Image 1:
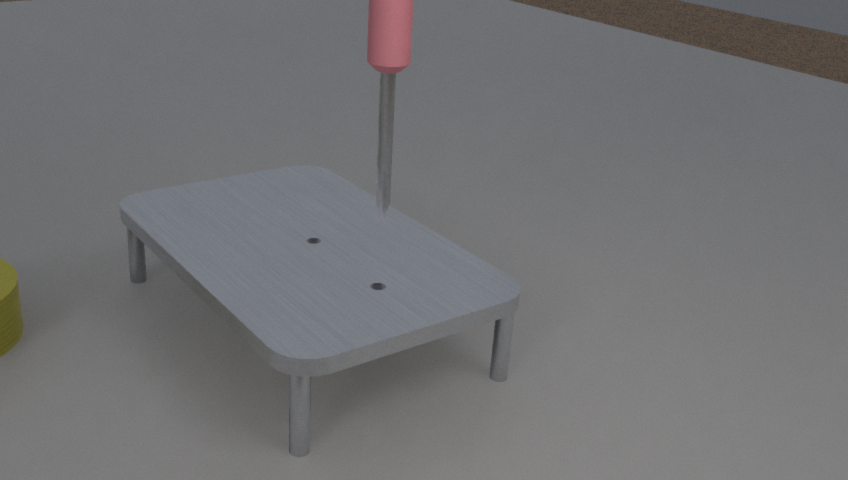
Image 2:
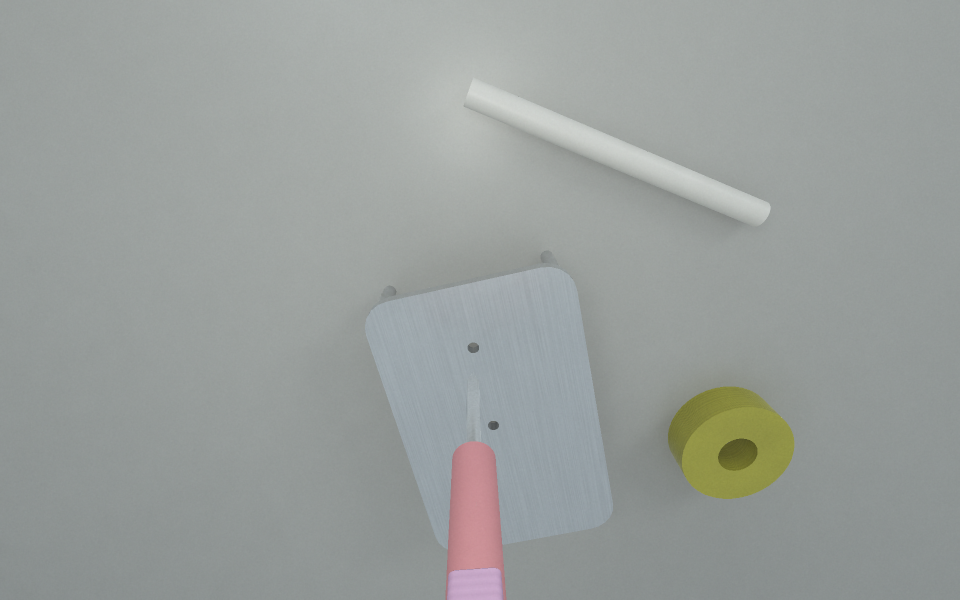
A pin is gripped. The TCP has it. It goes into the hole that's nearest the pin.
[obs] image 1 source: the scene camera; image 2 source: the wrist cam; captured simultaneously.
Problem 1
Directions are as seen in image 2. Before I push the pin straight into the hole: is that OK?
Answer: Yes. It's lined up and straight, so slide it straight in.
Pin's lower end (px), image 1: (381, 222)
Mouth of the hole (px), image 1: (378, 286)
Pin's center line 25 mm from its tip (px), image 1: (385, 128)
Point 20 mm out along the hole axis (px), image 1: (381, 216)
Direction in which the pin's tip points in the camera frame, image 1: [-0.06, 0.91, 0.41]
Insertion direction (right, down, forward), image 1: [-0.06, 0.92, 0.40]
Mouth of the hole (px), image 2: (473, 347)
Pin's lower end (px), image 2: (472, 373)
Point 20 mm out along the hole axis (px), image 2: (473, 376)
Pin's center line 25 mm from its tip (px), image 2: (473, 419)
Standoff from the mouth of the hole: 18.1 mm
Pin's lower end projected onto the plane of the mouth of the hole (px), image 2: (472, 347)
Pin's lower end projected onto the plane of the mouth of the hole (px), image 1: (378, 286)
